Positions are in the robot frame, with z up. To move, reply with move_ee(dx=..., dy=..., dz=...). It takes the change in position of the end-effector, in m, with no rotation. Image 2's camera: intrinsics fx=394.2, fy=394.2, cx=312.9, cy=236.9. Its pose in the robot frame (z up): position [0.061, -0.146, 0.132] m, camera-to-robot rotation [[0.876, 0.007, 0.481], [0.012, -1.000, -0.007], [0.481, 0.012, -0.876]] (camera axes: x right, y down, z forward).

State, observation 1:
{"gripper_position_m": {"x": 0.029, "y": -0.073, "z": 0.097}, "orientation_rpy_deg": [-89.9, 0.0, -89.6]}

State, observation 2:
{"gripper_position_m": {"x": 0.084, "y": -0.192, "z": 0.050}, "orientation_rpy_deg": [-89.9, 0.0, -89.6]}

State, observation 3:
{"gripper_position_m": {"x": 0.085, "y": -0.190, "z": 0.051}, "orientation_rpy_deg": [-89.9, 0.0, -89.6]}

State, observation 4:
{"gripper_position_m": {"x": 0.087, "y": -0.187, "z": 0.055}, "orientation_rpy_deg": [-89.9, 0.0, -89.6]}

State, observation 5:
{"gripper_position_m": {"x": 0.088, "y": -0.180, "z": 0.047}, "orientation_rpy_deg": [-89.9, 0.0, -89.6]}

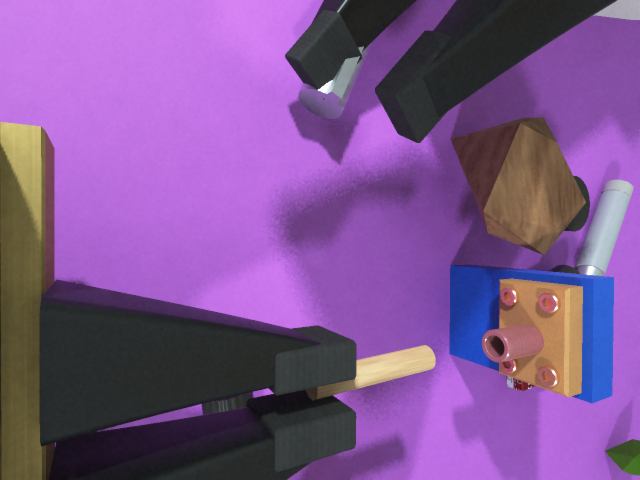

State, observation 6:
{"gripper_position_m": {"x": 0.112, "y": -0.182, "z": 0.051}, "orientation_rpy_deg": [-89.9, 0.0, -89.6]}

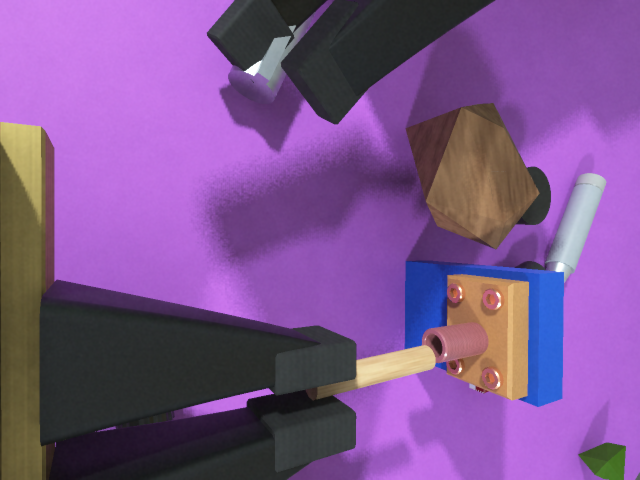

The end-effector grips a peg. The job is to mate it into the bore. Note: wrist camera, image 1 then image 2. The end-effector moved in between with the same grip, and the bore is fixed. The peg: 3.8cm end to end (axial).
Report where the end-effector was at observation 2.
{"x": 0.084, "y": -0.192, "z": 0.050}
